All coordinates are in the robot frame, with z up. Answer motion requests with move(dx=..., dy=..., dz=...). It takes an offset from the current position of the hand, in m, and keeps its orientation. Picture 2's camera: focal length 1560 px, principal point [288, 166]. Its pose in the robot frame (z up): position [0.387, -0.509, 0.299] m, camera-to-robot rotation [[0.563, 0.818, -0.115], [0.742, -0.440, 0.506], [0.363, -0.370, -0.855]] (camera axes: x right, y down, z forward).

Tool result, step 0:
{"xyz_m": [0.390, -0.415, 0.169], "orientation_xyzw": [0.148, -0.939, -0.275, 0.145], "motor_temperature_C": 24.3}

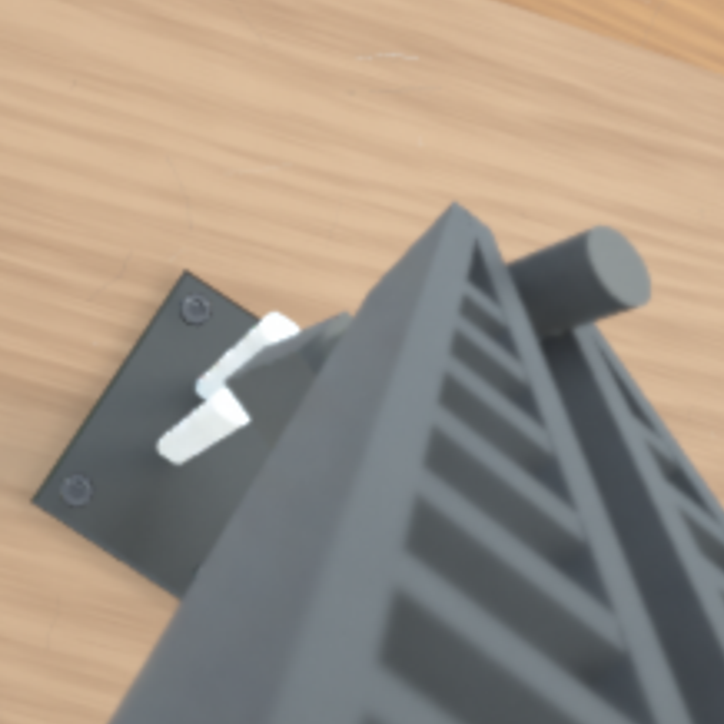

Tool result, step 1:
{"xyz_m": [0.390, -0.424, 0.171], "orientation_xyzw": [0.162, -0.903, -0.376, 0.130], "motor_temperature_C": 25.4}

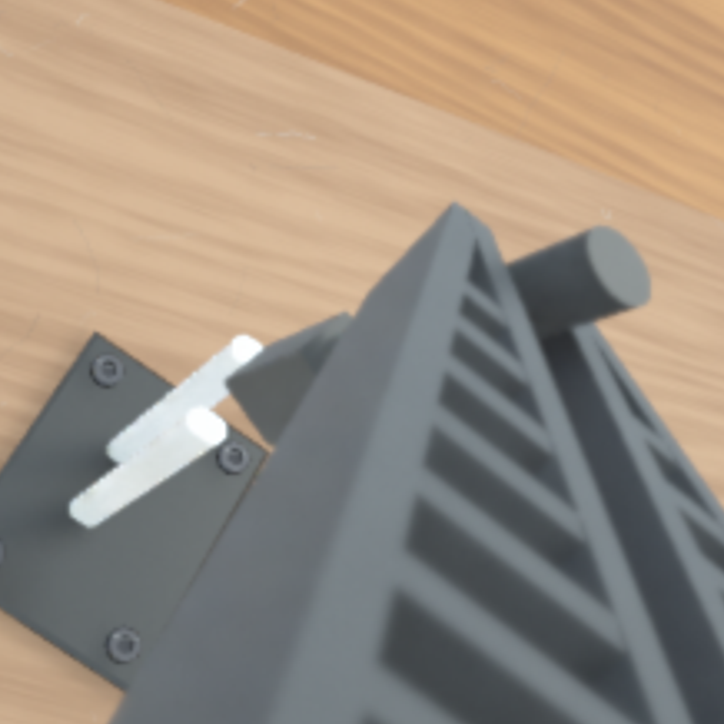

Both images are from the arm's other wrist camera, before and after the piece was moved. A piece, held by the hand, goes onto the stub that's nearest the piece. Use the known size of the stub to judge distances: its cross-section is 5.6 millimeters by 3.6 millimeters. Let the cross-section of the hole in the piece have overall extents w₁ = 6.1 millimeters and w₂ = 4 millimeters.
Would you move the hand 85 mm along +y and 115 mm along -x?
move(dx=-0.115, dy=0.085, dz=0.000)
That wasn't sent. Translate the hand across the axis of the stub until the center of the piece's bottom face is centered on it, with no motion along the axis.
move(dx=-0.001, dy=0.000, dz=0.000)
